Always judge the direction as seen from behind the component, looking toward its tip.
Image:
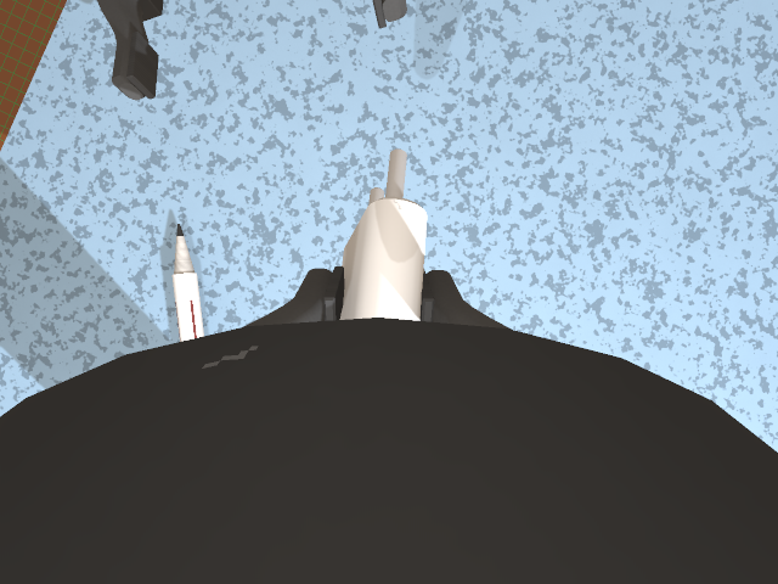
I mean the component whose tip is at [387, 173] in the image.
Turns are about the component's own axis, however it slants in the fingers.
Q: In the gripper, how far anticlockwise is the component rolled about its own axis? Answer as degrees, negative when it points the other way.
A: -17

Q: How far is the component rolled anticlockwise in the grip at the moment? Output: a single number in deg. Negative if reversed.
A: -17
